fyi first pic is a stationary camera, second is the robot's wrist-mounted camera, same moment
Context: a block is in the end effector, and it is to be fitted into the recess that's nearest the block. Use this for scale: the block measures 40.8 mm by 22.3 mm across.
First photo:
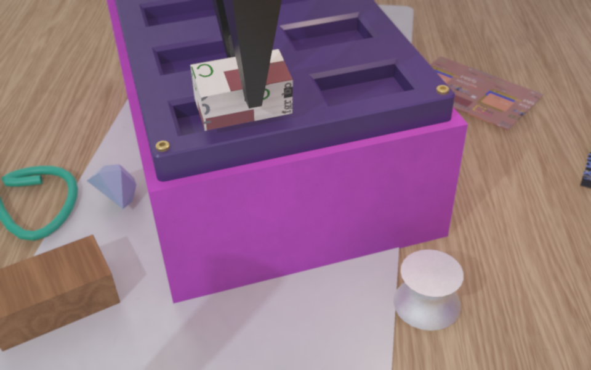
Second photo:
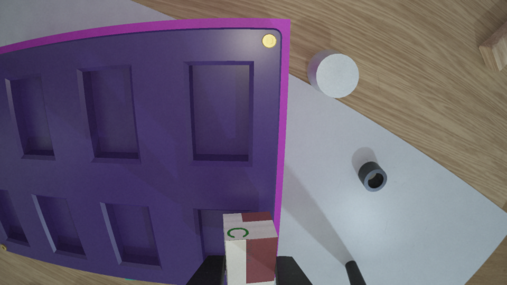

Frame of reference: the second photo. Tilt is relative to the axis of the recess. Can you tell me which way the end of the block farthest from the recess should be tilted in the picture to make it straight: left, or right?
Left
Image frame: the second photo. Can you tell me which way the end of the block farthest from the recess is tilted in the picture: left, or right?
Right
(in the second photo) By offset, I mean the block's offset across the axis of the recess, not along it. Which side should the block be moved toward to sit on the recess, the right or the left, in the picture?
left
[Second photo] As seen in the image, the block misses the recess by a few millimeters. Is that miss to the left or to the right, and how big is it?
To the right, 11.8 mm
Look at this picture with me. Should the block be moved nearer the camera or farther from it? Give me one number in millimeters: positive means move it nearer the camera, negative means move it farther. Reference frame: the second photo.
-8.7 mm
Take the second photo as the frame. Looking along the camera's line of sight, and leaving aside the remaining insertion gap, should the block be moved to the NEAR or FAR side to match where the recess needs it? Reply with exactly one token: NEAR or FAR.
FAR
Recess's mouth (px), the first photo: (222, 108)
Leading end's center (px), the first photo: (243, 106)
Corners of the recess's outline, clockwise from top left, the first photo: (172, 102), (260, 85), (274, 114), (181, 133)
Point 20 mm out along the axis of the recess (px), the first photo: (218, 72)
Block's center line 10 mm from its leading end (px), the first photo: (242, 89)
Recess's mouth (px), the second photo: (223, 245)
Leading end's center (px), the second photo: (246, 244)
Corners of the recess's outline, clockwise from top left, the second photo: (196, 211), (247, 213), (247, 273), (203, 271)
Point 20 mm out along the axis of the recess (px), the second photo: (220, 271)
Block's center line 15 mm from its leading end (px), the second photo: (249, 264)
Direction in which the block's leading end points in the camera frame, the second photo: [-0.14, -0.35, 0.93]
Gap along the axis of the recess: 0.0077 m
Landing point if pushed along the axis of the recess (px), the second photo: (246, 235)
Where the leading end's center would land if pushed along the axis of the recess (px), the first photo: (244, 119)
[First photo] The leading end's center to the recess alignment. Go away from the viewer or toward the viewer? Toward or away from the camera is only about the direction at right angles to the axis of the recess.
Away
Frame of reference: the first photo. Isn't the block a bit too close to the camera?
Yes
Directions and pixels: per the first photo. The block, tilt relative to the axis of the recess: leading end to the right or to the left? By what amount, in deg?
1 degree left
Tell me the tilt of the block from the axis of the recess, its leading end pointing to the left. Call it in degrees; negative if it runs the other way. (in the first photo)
+1
